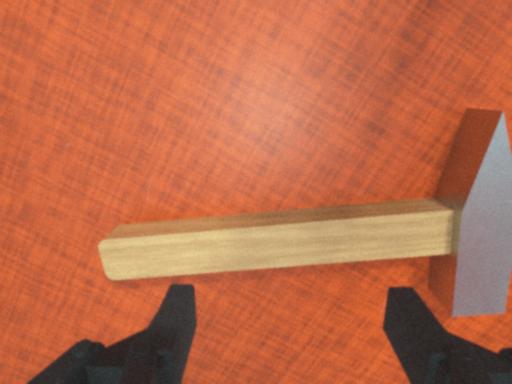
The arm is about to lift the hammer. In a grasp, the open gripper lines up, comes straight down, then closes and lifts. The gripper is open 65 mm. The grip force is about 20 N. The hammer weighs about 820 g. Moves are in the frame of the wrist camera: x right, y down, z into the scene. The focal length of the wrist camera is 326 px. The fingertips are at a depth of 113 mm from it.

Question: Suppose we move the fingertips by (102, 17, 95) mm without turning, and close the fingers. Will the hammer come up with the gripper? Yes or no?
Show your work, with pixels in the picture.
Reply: Open fingertips: (382, 280) and (485, 281)
Their height above the table: 18 mm
Way in: a finger hits the hammer at (503, 281).
Answer: No

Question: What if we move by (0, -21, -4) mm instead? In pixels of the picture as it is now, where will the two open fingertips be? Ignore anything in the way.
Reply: (193, 246) and (390, 248)

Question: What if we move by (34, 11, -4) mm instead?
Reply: (294, 343) and (490, 346)

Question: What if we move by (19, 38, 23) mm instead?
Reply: (251, 376) and (407, 379)

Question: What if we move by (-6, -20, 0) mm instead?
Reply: (179, 249) and (367, 251)
